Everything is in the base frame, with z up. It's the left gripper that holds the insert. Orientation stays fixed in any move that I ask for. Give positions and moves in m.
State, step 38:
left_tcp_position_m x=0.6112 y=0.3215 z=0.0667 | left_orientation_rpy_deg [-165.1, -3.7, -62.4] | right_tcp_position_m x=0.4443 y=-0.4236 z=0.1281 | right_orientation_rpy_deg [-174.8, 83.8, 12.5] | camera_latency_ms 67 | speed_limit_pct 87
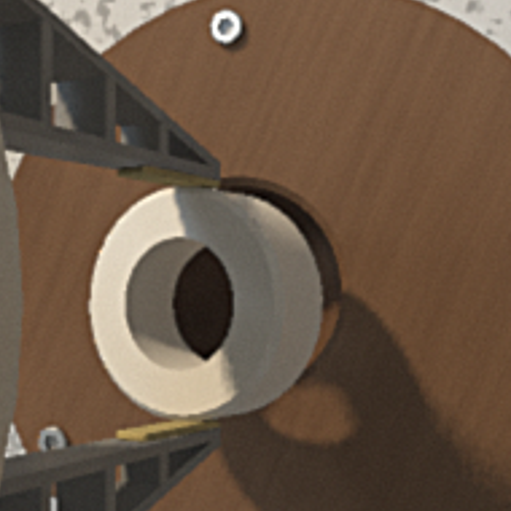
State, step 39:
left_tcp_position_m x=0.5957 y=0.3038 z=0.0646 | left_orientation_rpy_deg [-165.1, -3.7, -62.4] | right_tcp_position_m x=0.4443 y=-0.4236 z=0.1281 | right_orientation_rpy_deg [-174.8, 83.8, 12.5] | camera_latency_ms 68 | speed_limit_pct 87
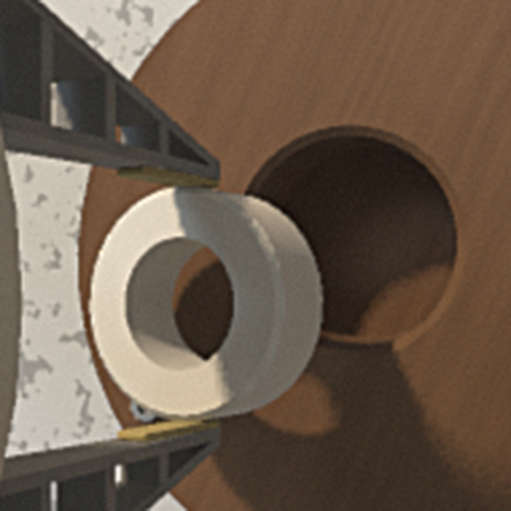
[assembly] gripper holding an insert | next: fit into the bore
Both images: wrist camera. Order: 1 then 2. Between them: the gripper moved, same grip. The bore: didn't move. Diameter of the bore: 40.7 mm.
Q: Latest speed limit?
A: 87%

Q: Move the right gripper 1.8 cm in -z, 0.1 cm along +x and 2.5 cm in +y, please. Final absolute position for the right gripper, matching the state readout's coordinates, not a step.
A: x=0.4453 y=-0.3986 z=0.1101
